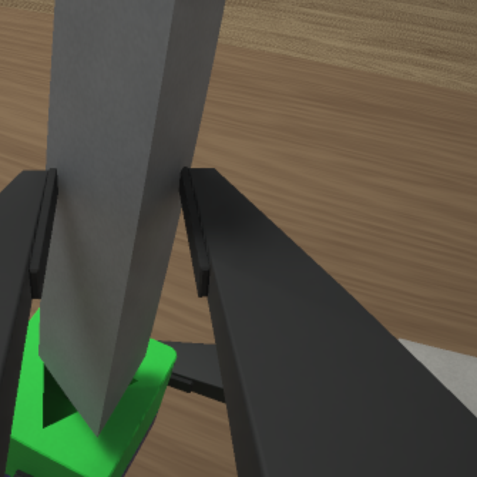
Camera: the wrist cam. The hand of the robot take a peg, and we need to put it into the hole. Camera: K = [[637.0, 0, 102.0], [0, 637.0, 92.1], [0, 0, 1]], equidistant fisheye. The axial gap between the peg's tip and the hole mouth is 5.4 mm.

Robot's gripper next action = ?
Tilt the peg's tail end 3° toward the viewer, pivoting on its leading end. Roll it 31° clockwise, as seen from its tail end. Shift the peg 4.3 mm to the left and 2.8 mm away from the viewer. Then guide it straight in.
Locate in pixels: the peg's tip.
[93, 382]
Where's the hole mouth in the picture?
[75, 380]
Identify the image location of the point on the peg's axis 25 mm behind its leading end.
[104, 317]
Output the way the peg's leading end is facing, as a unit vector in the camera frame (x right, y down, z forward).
[-0.09, 0.84, 0.54]
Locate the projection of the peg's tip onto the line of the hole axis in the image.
[76, 369]
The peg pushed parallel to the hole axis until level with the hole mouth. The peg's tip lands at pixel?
[92, 393]
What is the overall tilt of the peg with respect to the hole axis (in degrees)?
3
